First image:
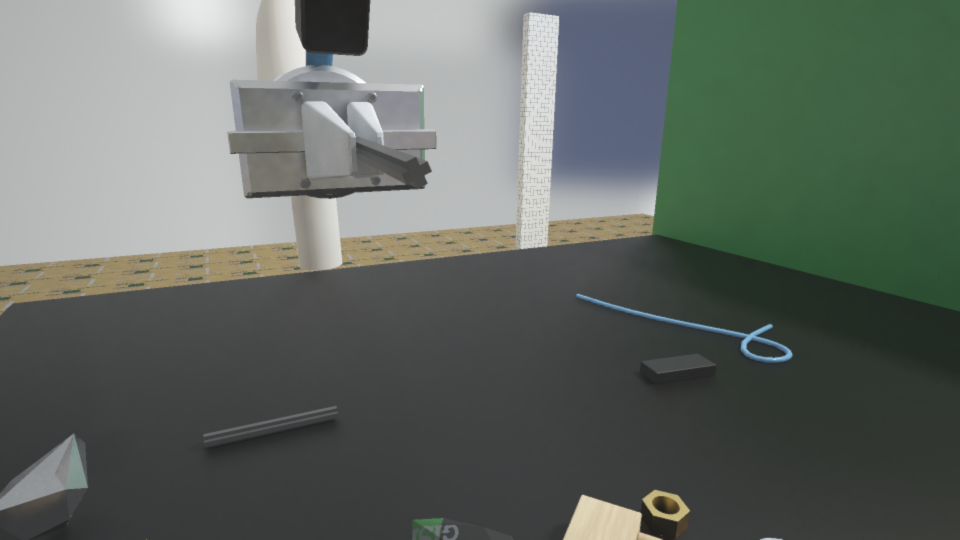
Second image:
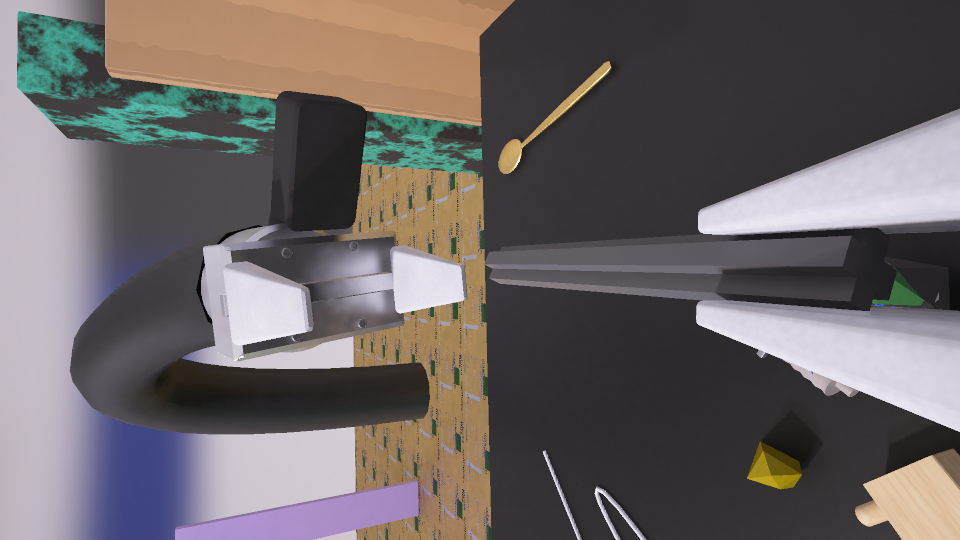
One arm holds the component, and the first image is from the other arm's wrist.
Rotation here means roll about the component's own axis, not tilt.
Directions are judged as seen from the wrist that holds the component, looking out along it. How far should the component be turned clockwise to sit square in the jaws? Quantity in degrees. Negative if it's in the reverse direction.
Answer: -23

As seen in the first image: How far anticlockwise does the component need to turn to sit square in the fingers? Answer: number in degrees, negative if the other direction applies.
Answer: -23

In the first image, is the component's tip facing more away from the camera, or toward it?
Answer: toward
